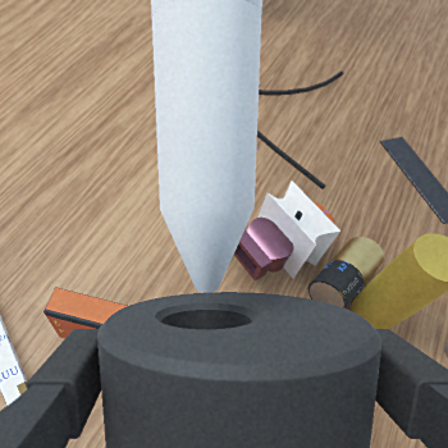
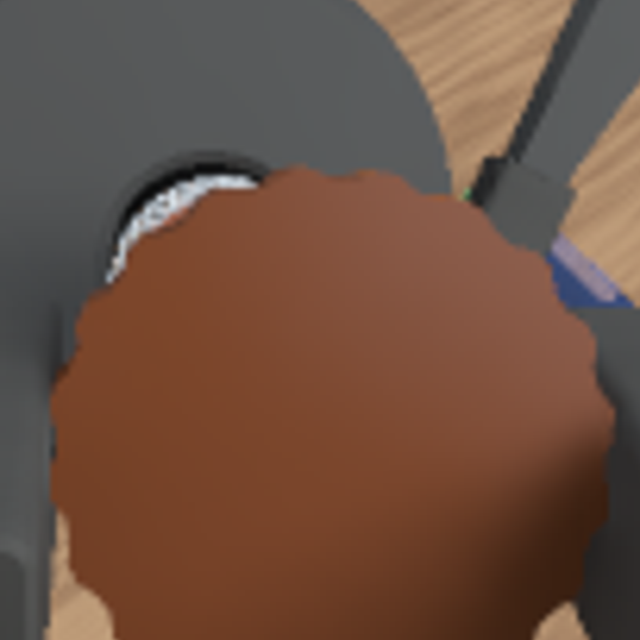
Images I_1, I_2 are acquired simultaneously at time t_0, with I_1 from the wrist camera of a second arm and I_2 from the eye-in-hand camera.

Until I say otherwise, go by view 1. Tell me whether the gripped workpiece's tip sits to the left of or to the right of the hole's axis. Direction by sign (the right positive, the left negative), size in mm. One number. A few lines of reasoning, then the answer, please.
Leading end at (207, 289), hole at (206, 314)
Gap along the axis ≈ 7.2 mm
Pushed straight in, it lands at (207, 314)
Its miss has a component of 0.7 px to the right
Scale that way ≈ 3.57 px/mm
Offset = 0.7 / 3.57 = 0.2 mm
Final answer: 0.2
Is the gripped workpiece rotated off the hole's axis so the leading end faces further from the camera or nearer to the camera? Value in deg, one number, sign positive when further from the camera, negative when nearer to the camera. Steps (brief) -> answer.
If it were straight, the gripped workpiece would be seen about 79° from end-on
It's seen about 74° from end-on
Its back end leans 79 - 74 = 5° nearer to the camera, so its leading end points further from the camera
Final answer: 5
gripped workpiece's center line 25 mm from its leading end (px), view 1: (206, 194)
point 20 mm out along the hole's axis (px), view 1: (206, 242)
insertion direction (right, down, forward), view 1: [0.01, 0.97, 0.23]
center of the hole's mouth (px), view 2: (209, 264)
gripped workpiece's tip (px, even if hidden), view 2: (209, 271)
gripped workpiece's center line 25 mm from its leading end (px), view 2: (221, 288)
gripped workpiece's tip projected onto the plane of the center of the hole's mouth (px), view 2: (209, 262)
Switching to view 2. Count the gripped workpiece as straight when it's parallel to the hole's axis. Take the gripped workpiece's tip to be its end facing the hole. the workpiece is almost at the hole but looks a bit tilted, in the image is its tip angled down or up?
its tip is angled down.
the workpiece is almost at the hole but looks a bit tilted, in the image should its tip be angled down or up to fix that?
its tip should be angled up.
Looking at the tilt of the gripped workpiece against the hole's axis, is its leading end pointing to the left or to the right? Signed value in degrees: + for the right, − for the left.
-2
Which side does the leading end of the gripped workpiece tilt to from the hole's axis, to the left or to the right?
left
